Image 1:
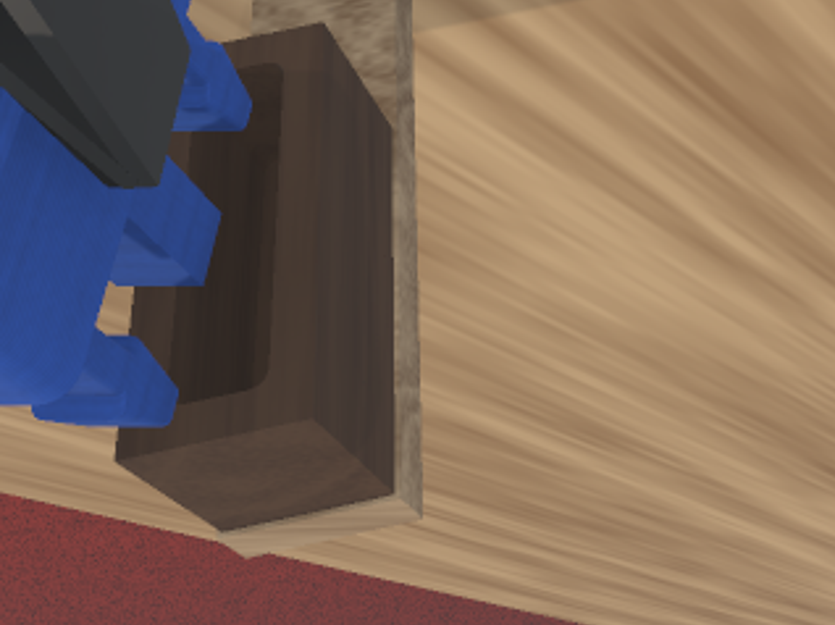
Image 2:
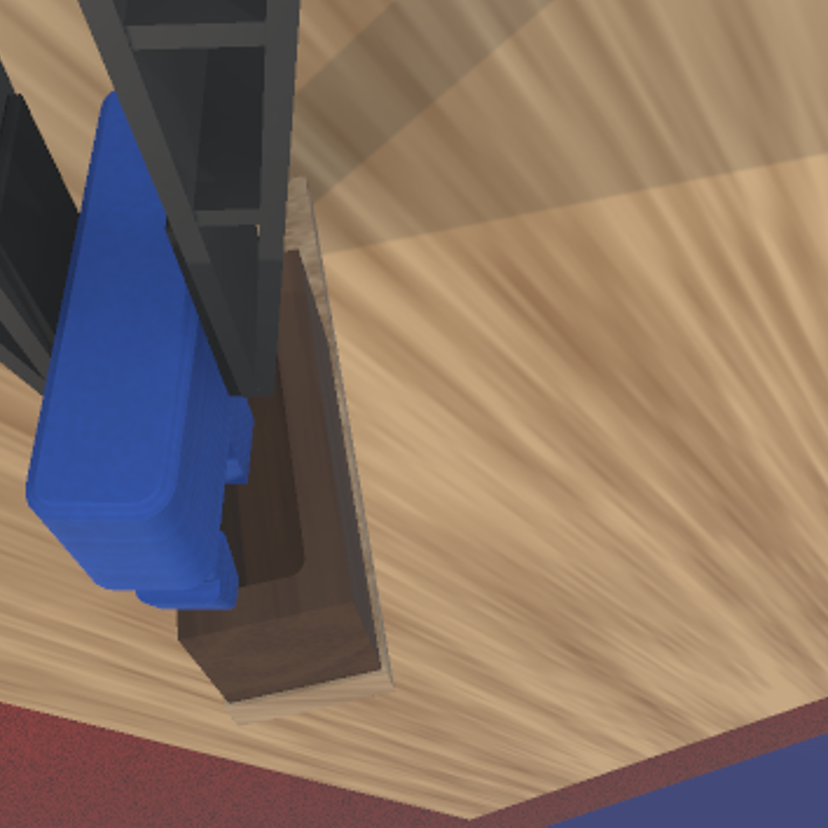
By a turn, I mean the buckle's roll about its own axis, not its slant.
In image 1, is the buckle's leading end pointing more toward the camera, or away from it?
away
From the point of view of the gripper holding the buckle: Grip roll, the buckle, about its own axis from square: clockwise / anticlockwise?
clockwise
